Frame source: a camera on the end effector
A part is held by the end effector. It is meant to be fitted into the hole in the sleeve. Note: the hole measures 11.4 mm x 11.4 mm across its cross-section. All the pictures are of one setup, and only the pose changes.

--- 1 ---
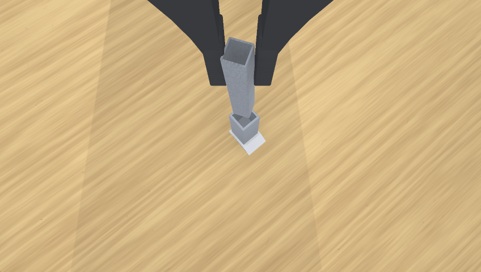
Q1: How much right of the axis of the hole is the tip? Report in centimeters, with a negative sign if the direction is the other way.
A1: -0.02
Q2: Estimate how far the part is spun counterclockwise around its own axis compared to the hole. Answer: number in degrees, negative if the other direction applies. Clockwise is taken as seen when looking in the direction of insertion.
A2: 30
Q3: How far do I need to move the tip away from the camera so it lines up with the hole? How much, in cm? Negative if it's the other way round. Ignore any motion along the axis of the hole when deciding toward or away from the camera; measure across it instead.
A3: 0.15
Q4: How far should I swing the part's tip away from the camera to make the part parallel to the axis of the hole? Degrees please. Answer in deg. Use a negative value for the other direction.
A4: -2
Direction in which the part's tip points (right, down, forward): [0.05, 0.24, 0.97]

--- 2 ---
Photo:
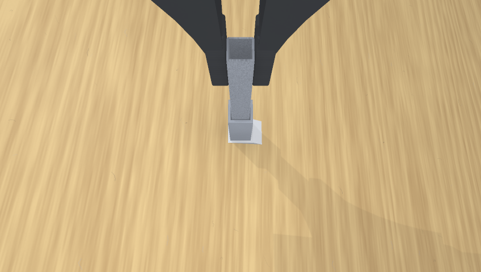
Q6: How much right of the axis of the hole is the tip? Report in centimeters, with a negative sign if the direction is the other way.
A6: 0.00
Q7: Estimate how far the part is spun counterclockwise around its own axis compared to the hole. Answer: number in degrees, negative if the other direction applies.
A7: 0
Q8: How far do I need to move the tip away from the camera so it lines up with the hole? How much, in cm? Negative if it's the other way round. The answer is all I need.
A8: 0.00
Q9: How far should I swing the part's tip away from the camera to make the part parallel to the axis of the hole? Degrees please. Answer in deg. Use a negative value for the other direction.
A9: 0
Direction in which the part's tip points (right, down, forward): [0.00, 0.29, 0.96]
